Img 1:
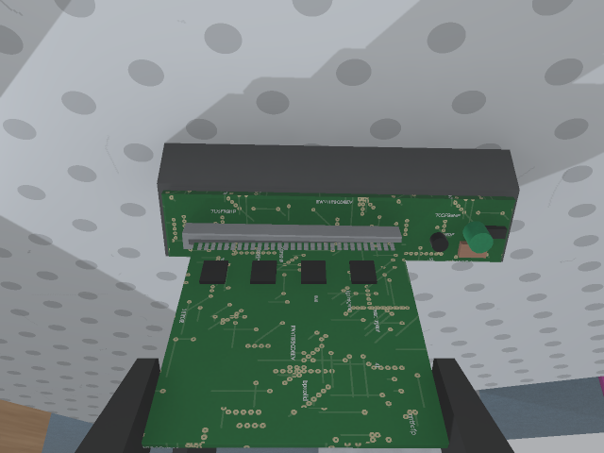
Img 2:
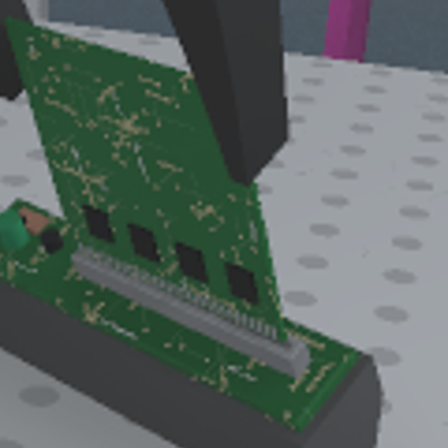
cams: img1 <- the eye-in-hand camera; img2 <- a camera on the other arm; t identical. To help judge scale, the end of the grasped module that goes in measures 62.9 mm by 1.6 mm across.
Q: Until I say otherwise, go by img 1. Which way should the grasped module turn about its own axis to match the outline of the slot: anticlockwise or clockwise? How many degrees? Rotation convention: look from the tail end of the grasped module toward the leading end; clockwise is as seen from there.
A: Clockwise, 1°
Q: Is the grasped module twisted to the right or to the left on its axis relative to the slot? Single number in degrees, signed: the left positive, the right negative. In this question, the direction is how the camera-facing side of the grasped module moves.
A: 1
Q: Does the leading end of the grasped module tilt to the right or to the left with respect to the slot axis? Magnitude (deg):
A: 0°
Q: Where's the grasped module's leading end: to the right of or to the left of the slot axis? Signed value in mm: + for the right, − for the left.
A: 1.7
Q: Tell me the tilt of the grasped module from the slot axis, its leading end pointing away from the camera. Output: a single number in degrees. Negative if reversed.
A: -7
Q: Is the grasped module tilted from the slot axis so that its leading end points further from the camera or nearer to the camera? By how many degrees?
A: Nearer, 7°
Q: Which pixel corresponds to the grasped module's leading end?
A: (297, 244)
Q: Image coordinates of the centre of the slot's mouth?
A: (292, 243)
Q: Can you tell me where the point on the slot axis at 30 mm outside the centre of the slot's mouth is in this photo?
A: (290, 303)
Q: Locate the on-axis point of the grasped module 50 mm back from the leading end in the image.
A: (296, 377)
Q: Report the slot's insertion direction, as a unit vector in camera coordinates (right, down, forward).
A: [0.00, -0.48, 0.88]
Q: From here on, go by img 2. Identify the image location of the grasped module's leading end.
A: (174, 292)
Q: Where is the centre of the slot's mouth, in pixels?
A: (180, 295)
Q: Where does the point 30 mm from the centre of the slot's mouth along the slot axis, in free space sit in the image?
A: (144, 206)
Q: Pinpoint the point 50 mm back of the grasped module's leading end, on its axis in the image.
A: (130, 118)
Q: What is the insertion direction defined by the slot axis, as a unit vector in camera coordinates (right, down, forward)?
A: [0.29, 0.71, 0.64]
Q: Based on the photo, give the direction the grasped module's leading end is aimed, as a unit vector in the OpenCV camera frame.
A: [0.21, 0.79, 0.58]
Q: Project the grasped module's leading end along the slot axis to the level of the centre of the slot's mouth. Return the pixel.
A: (174, 293)
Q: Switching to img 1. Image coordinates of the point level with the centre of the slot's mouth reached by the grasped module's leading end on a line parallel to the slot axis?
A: (297, 243)
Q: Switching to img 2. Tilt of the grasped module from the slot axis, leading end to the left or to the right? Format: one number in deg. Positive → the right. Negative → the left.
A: -6
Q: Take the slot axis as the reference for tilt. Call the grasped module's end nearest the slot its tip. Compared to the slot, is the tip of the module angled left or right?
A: Left.
